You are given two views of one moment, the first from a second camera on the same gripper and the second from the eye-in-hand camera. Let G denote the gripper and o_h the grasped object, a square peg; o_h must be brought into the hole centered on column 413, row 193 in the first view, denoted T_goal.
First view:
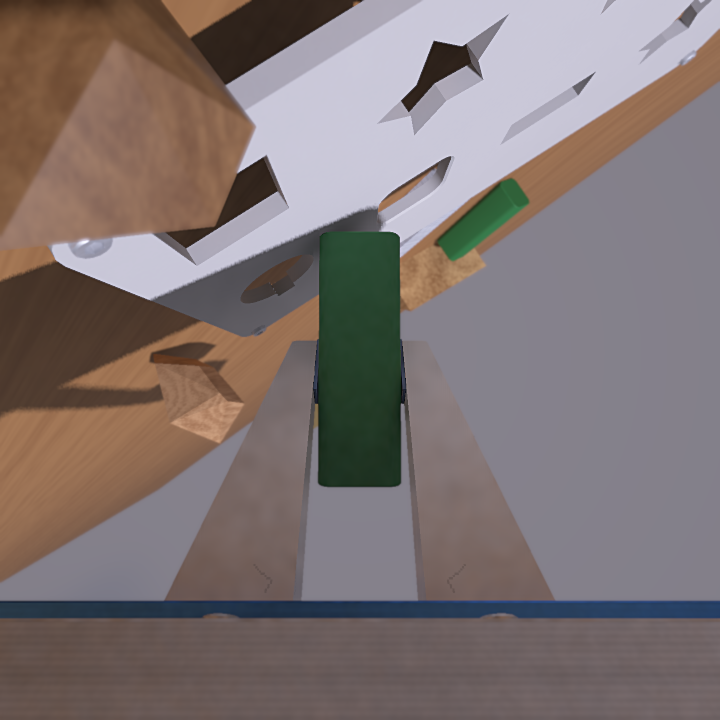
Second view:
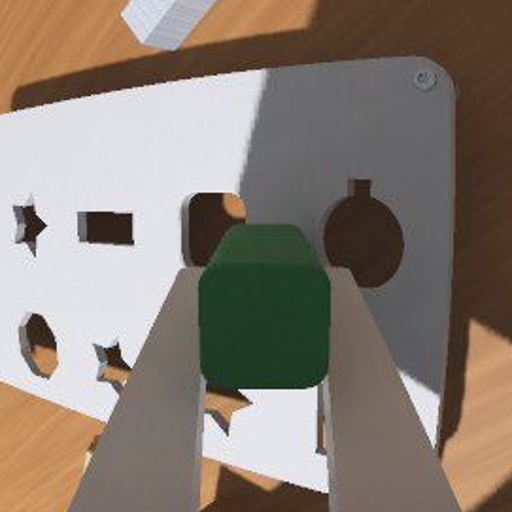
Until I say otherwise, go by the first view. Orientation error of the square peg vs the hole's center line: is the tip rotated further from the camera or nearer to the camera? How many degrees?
Further, 9°

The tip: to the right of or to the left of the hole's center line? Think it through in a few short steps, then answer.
Tip at [359, 243], hole at [413, 193]
Gap along the axis ≈ 5.1 mm
Pushed straight in, it lands at [348, 226]
Its miss has a component of 72.4 px to the left
Scale that way ≈ 3.95 px/mm
Offset = 72.4 / 3.95 = 18.3 mm
Final answer: Left

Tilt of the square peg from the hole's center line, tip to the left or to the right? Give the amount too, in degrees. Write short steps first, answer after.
Tip at [359, 243]
50 mm back along its center line: [359, 445]
If it were straight, that would be at [470, 412]
The difference has a component of 105.5 px to the left
At about 4.03 px/mm, that's 105.5 / 4.03 = 26.2 mm
Its rear end leans asin(26.2 / 50) = 32° that way, so its tip points to the right
Final answer: Right, 32°

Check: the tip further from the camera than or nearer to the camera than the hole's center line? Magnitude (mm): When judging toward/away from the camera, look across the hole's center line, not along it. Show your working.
The first view: tip at [359, 243], hole at [413, 193]
The second view: tip at [264, 263], hole at [210, 233]
Let g be the gap along the axis, d the offset away from the first view's camera, and s the offset to the right in the first view
s ≈ -18.3 mm
In the first view it looks 1.8 mm out along the axis: 0.96 g + 0.27 d + 0.02 s = 1.8
In the second view it looks 9.0 mm across the axis (down is positive): -1.0 d + 0.08 s = 9.0
Solving: g = 5.2 mm, d = -10.5 mm
Final answer: Nearer, 10.5 mm

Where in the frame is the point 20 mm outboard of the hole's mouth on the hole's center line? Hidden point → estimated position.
[455, 255]

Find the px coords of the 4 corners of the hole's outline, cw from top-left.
[380, 199], [456, 151], [441, 189], [377, 229]

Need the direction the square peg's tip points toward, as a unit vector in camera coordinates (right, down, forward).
[0.00, -1.00, 0.08]

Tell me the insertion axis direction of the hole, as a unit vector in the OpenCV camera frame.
[-0.54, -0.84, 0.06]

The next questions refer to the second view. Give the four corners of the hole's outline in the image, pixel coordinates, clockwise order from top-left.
[178, 192], [243, 192], [245, 277], [180, 270]

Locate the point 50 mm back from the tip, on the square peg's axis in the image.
[264, 314]

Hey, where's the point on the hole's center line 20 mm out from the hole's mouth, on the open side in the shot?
[159, 241]

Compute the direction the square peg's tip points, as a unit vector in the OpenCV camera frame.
[0.00, -0.20, 0.98]

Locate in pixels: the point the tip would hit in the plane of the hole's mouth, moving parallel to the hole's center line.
[275, 260]

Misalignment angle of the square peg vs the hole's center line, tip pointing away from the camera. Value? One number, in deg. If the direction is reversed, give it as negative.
+32
